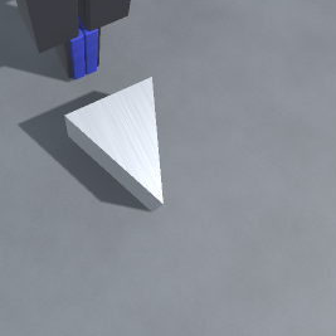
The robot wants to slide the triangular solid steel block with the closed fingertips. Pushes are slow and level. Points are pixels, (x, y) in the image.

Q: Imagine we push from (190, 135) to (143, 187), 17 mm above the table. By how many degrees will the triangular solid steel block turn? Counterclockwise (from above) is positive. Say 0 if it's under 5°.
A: -36
